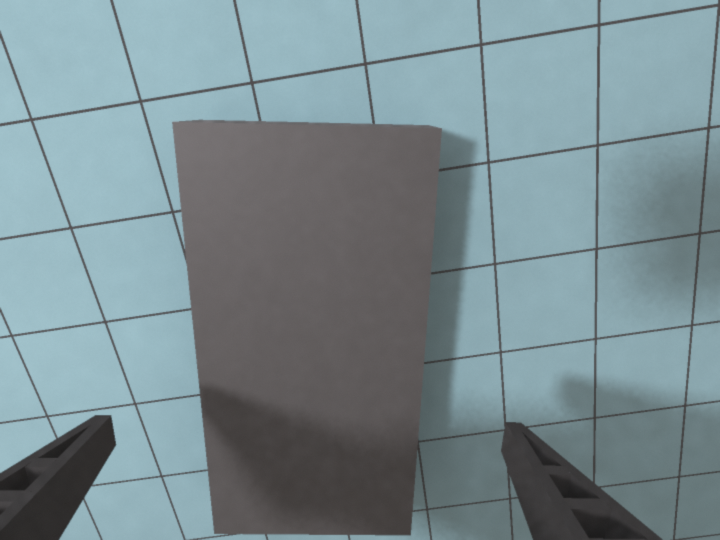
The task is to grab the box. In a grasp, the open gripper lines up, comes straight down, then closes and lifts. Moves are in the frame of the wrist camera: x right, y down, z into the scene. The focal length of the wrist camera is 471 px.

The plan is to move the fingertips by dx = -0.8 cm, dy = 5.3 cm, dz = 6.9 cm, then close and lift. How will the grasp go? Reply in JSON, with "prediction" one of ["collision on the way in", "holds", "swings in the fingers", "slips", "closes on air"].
{"prediction": "holds"}

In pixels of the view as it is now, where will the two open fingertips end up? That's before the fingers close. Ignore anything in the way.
(181, 499) and (434, 502)

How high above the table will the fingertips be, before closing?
0.7 cm

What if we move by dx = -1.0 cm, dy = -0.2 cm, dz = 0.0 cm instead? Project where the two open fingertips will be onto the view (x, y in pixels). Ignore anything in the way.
(79, 424) and (468, 431)

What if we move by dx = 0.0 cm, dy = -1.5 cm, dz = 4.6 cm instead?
(178, 348) and (466, 354)

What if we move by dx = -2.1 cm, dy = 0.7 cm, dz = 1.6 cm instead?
(71, 434) and (418, 439)
